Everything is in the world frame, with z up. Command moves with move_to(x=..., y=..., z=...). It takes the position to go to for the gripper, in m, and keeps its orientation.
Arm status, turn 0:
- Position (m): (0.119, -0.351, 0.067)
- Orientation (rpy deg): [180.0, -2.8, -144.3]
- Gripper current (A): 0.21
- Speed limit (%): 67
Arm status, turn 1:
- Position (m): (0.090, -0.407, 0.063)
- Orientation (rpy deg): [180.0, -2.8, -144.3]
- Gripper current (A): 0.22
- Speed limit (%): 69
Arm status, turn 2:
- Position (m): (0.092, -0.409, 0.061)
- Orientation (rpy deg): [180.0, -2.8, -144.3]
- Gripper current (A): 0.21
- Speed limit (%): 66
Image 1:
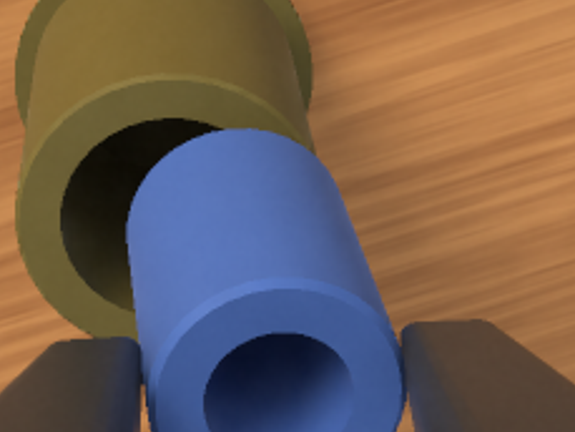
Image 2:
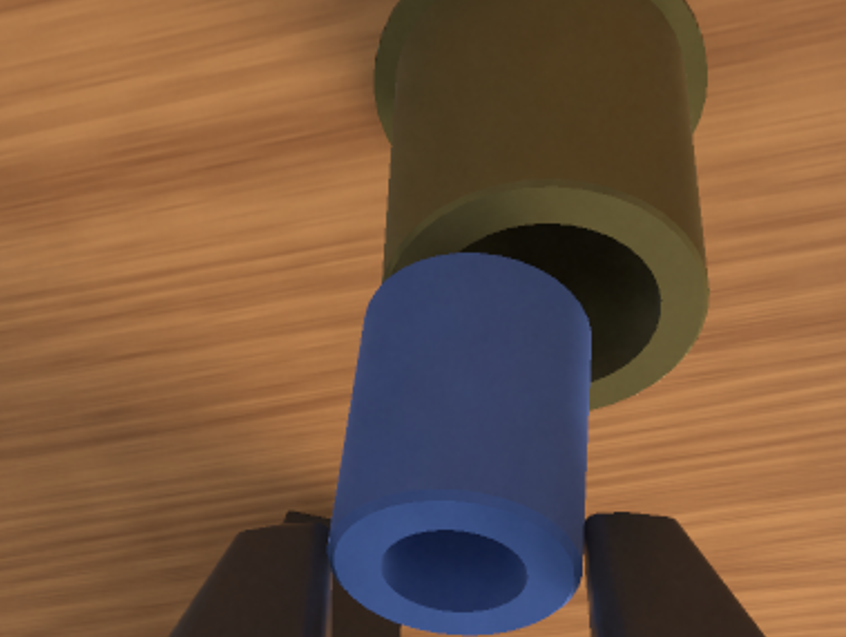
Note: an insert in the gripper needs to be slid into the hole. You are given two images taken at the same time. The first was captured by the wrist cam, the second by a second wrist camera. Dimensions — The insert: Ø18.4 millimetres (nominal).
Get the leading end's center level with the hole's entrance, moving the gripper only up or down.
move_to(x=0.092, y=-0.409, z=0.058)

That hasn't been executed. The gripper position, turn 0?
(0.119, -0.351, 0.067)
